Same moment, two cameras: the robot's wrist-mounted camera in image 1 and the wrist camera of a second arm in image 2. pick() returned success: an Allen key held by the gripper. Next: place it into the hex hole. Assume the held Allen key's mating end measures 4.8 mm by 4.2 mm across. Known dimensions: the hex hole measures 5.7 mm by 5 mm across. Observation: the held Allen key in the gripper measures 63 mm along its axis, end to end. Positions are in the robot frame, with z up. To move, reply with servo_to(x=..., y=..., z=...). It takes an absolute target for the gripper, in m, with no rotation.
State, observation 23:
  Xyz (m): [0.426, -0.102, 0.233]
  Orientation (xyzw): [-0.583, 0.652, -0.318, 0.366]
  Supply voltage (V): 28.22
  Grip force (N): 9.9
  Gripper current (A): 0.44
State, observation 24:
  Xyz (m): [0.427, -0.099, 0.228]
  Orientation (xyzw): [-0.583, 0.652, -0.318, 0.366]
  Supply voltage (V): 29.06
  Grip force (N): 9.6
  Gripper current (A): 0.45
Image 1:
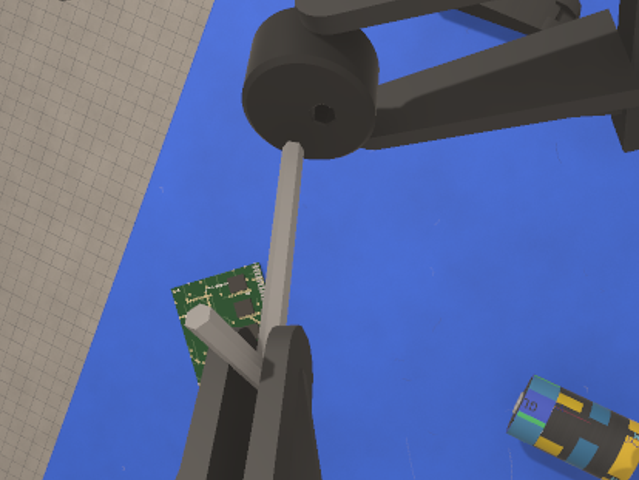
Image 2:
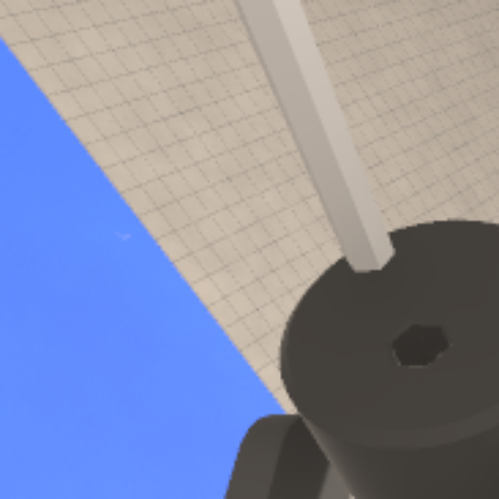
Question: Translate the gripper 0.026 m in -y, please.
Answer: servo_to(x=0.427, y=-0.125, z=0.228)
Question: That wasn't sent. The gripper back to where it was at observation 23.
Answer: servo_to(x=0.426, y=-0.102, z=0.233)
